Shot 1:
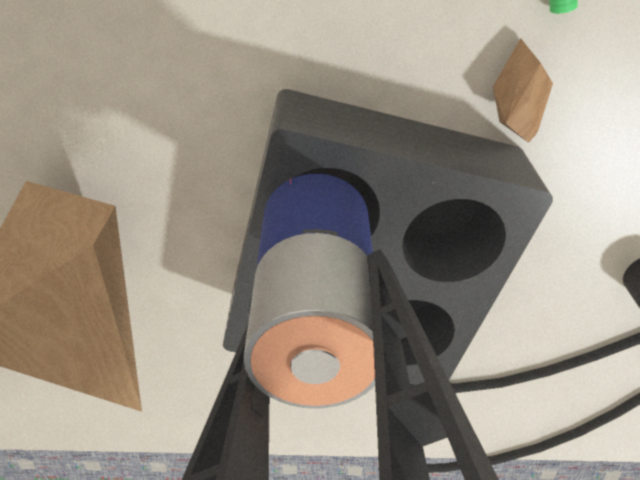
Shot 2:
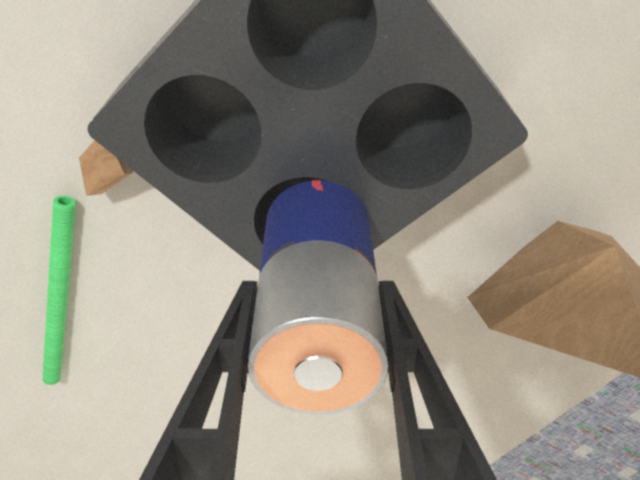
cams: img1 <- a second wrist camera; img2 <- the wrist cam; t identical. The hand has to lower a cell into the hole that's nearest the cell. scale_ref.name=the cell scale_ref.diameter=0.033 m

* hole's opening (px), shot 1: (326, 214)
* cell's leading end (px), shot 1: (315, 219)
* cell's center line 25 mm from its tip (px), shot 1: (315, 267)
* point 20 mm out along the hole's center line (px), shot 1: (327, 252)
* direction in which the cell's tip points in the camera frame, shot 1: [0.00, -0.58, 0.81]
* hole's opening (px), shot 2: (306, 223)
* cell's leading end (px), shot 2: (318, 225)
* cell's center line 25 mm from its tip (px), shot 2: (318, 274)
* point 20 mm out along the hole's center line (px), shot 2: (305, 261)
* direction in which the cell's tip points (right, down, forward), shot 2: [0.00, -0.58, 0.81]
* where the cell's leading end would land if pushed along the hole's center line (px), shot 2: (318, 224)
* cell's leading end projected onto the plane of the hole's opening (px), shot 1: (315, 218)
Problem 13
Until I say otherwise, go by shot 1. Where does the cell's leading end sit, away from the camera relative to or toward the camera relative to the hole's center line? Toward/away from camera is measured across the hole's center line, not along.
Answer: away
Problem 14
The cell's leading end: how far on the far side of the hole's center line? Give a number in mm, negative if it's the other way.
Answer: 1
